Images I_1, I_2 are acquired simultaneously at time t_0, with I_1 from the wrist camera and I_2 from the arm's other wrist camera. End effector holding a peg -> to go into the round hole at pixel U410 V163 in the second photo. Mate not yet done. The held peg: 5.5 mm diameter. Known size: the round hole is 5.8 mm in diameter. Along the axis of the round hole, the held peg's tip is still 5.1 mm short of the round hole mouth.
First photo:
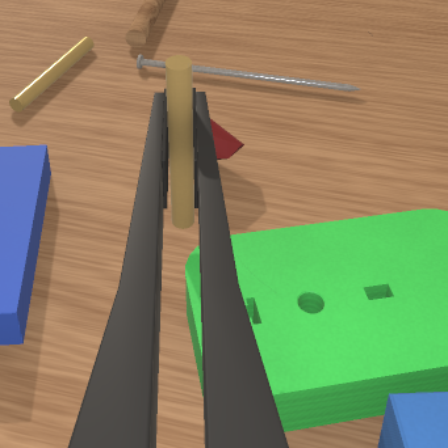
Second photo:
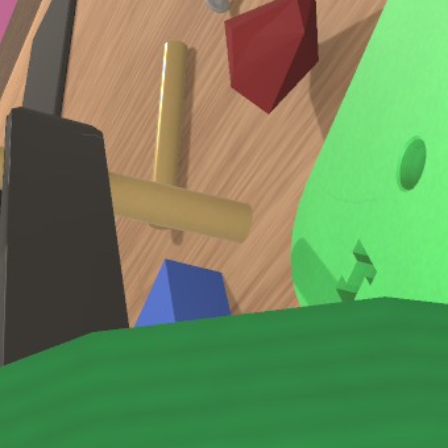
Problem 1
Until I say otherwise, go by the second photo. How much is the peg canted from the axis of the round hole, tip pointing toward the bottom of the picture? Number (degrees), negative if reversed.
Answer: -1

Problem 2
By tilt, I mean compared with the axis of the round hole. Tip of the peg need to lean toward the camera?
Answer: Yes

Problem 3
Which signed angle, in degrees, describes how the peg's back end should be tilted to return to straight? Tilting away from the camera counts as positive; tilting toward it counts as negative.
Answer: +2°

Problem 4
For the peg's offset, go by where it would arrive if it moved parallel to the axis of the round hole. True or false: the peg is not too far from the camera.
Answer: False

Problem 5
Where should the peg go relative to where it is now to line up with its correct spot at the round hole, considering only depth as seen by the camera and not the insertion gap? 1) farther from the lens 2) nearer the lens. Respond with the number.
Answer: 2
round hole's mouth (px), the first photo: (311, 302)
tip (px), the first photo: (183, 220)
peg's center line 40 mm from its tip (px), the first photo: (179, 85)
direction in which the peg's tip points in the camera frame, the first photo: [0.02, 0.83, 0.55]
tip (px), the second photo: (243, 223)
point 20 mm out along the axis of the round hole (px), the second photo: (241, 117)
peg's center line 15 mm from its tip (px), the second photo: (139, 199)
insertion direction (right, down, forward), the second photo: [0.95, 0.26, 0.17]
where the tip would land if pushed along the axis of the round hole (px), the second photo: (278, 232)
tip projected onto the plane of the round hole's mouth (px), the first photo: (183, 235)

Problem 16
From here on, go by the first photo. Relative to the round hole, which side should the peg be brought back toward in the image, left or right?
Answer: Right

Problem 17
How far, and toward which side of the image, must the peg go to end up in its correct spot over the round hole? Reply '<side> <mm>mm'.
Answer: right 29.8mm
